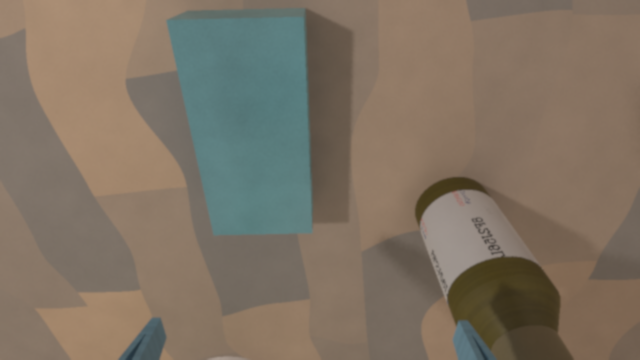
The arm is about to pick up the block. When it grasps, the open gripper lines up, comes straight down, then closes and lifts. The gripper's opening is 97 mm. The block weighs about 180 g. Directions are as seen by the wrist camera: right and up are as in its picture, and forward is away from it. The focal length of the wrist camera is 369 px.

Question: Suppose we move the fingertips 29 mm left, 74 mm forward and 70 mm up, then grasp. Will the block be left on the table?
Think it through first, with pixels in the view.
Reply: Open fingertips: (168, 139) and (350, 143)
Their height above the table: 16 mm
Way in: clear.
The fingers overlap it by 14 mm from their tips.
Width at the pads: 57 mm
Once gripped, the pads press on it head-on.
Weight: about 180 g
Center of mass: (255, 131), 5 mm horizontally from the middle of where it's gripped
The pads can hold that.
Answer: No

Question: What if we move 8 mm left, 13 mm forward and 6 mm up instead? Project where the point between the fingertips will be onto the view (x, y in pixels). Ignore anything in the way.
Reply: (290, 297)

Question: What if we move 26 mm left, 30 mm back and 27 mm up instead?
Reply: (205, 267)

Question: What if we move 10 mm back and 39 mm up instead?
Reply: (310, 215)

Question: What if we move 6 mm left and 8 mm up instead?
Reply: (292, 306)
